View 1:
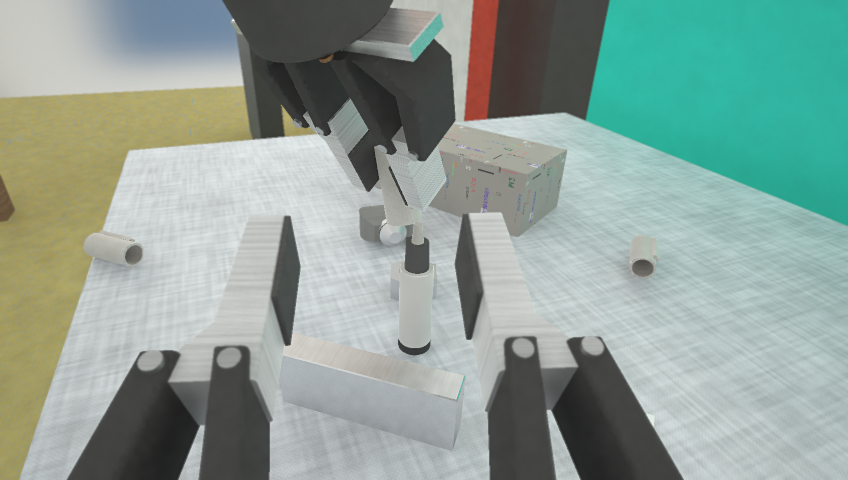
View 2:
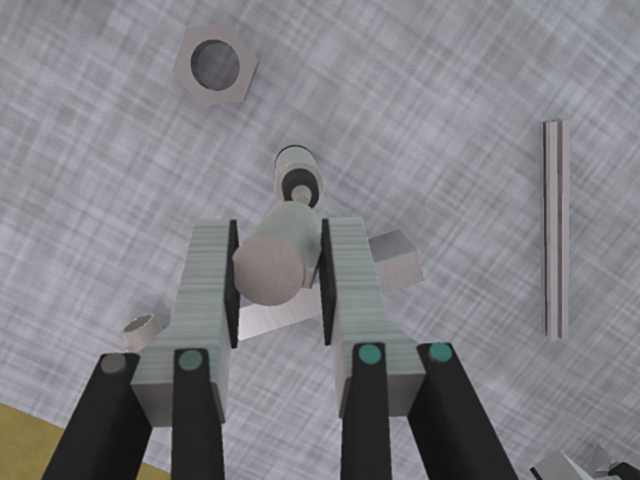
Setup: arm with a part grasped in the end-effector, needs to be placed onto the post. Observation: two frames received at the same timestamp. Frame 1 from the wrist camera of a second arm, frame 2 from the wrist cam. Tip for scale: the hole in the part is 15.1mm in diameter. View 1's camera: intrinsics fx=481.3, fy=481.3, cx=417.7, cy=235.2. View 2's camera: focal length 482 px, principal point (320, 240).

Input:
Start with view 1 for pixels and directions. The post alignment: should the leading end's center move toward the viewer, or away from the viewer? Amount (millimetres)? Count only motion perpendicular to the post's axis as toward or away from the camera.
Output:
Away, 4.3 mm

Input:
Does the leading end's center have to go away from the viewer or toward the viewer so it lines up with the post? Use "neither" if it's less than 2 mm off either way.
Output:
Away

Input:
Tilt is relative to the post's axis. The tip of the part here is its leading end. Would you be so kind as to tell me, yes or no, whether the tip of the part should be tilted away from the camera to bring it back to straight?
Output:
Yes

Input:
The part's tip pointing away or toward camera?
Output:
toward

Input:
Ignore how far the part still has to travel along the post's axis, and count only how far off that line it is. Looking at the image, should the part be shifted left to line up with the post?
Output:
No

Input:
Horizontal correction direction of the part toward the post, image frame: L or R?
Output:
R

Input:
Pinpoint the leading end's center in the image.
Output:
(404, 219)

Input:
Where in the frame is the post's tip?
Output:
(418, 223)

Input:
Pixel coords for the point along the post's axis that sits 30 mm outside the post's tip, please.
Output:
(420, 170)

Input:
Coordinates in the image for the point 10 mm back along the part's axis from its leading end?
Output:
(401, 201)

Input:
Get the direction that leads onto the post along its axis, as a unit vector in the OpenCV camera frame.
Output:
[-0.03, 0.88, 0.48]

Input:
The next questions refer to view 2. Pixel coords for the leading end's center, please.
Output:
(293, 228)

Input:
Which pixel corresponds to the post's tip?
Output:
(302, 201)

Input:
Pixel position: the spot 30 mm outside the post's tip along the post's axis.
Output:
(307, 225)

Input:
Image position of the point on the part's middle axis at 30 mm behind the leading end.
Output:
(274, 259)

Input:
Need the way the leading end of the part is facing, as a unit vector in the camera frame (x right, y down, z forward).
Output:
[0.11, -0.30, 0.95]

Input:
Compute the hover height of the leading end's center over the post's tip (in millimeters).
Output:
4.6 mm

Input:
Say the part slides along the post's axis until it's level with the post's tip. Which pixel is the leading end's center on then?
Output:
(292, 224)

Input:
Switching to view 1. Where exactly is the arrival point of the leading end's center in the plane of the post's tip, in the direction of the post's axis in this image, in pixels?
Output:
(404, 227)

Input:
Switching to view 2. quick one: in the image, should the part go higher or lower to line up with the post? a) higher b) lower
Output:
a

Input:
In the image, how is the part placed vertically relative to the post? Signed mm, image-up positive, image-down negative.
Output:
-7.9 mm

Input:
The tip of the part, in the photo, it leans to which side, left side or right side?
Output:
right
